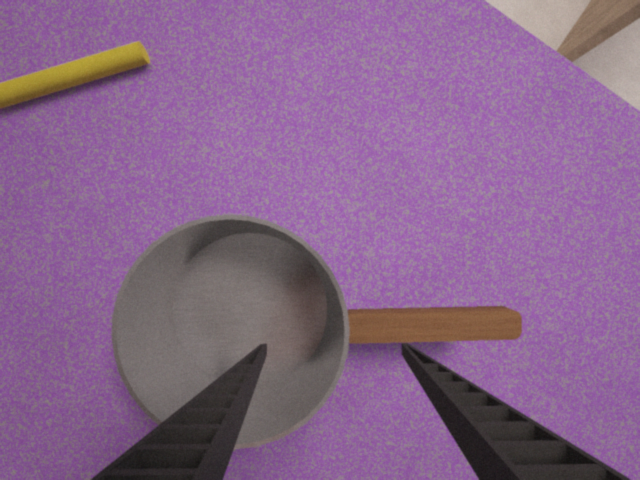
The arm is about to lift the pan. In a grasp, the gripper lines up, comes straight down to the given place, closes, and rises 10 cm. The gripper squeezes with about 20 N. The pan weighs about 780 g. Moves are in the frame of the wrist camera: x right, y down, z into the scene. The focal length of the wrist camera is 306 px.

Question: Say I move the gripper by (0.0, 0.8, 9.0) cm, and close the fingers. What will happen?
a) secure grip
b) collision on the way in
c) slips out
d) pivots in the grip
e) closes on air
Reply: b
